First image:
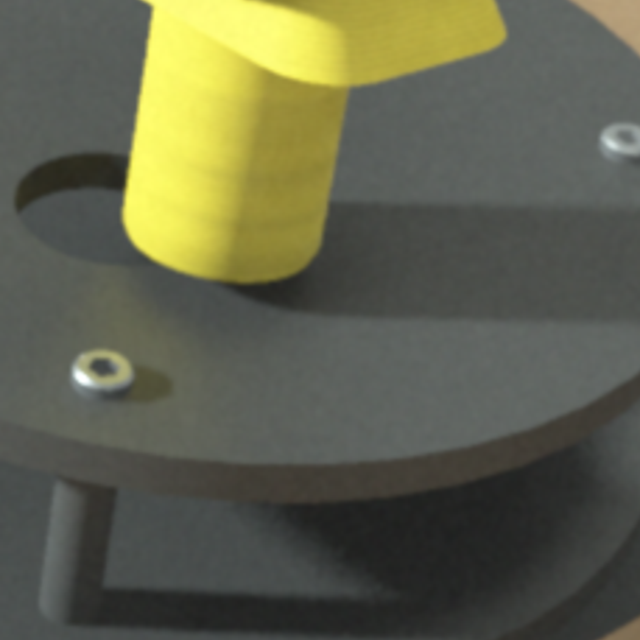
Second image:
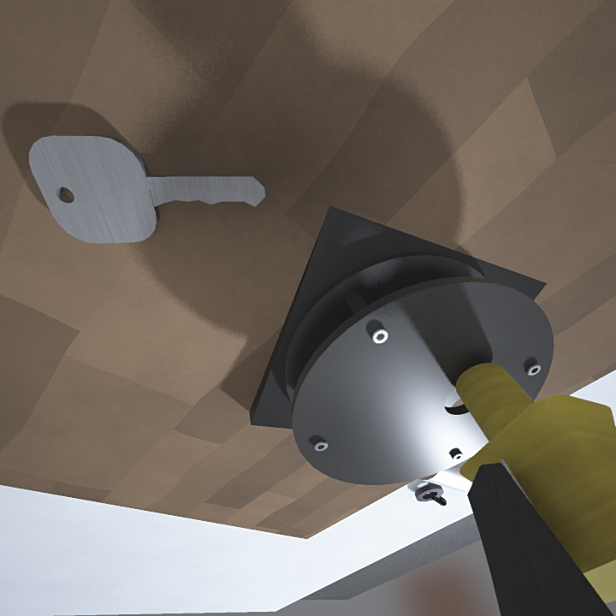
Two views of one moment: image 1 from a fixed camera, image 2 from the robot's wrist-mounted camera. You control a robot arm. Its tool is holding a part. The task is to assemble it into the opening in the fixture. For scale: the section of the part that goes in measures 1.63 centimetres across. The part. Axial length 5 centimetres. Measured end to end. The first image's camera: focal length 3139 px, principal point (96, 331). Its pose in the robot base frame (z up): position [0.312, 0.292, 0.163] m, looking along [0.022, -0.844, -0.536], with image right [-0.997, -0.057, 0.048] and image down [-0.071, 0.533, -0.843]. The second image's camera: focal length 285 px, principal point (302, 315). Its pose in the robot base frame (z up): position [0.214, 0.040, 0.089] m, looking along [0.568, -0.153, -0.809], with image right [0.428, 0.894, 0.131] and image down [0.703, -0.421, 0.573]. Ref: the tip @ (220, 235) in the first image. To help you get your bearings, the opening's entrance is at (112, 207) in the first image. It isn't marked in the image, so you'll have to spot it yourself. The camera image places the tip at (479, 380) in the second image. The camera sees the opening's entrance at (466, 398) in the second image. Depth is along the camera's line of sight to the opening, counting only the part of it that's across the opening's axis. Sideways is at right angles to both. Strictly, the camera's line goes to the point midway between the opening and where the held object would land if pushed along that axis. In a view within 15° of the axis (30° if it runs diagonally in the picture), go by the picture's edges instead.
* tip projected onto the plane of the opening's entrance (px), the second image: (475, 376)
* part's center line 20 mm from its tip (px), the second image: (521, 434)
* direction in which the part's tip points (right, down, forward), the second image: [-0.05, -0.54, 0.84]
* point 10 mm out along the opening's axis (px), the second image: (486, 421)
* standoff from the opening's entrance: 2 mm
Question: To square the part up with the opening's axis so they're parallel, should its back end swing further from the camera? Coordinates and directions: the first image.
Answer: no
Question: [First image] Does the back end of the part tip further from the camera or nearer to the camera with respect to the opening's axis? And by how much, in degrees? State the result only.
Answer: 7° further
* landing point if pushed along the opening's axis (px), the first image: (217, 253)
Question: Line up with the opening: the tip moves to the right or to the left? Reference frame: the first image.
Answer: left
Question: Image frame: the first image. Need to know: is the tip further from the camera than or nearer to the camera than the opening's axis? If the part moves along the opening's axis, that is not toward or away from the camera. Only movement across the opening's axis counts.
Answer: nearer
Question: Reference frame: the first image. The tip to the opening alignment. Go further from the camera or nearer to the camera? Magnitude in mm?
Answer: 4 mm further
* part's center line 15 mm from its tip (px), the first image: (248, 70)
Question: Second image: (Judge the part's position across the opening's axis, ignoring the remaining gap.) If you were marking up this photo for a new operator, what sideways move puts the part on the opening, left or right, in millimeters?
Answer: Left, 7 mm
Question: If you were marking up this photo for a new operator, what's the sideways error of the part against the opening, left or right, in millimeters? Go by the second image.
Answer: Right, 7 mm
